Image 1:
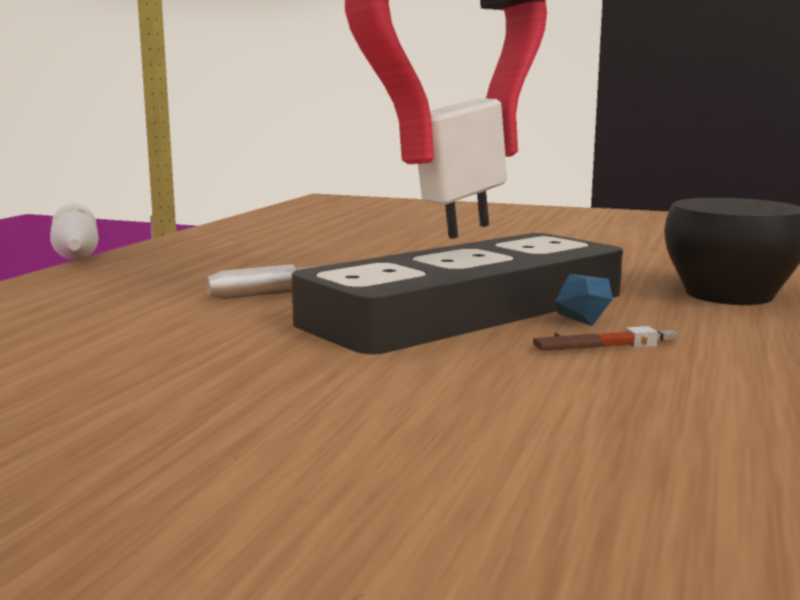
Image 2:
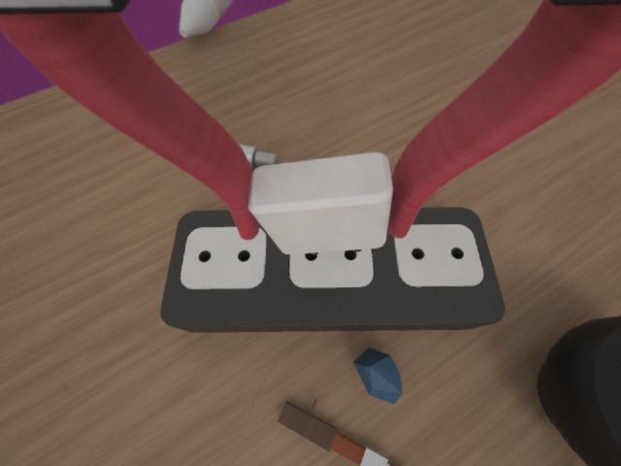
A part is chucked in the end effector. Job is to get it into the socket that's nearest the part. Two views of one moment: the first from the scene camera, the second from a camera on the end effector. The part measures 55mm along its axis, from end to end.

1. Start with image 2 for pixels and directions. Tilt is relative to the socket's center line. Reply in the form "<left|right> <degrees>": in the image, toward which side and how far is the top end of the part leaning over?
left 9

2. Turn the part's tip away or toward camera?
toward

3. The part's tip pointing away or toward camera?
away

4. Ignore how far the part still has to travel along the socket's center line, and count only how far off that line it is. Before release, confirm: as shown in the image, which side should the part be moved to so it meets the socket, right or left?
Left

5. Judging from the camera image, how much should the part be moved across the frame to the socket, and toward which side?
1.9 mm toward the left

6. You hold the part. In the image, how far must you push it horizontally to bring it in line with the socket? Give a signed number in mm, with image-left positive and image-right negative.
+1.9 mm

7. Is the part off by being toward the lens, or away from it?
Toward the lens, 1.5 mm.

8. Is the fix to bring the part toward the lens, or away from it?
Away from the lens, 1.5 mm.
